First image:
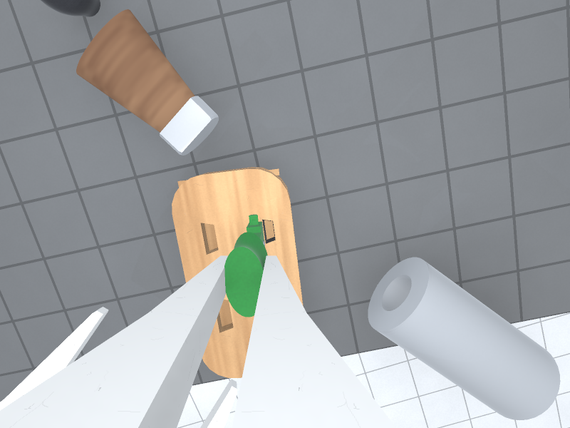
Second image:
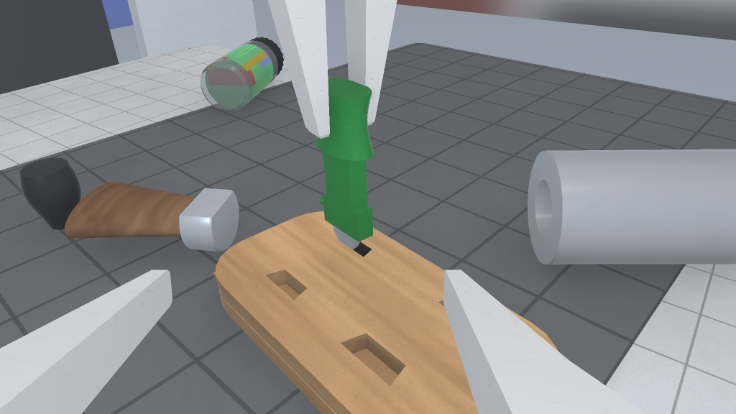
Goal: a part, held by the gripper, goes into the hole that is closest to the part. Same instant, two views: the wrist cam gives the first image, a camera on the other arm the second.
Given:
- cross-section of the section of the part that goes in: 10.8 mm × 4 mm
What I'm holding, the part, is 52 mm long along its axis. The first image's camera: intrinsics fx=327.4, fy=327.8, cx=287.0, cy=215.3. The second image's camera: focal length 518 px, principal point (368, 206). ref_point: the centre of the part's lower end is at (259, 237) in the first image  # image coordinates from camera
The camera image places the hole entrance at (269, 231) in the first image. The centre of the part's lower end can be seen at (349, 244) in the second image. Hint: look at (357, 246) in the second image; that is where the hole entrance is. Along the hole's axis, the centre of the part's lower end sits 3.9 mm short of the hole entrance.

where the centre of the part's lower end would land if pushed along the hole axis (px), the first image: (259, 235)
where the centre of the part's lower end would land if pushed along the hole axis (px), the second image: (349, 253)
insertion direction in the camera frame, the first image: [0.00, -0.22, 0.98]

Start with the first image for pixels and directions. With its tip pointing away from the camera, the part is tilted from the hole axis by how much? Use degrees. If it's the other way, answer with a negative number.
1.2
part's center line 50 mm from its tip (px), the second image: (340, 93)

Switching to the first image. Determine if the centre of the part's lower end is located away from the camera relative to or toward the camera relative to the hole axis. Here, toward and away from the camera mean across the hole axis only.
away

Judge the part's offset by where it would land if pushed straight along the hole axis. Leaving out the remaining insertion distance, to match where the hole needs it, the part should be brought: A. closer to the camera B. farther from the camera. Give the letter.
A
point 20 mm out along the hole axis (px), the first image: (266, 244)

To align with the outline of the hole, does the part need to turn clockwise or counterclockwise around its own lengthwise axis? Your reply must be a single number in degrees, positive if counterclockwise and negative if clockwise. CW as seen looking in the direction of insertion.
1.4
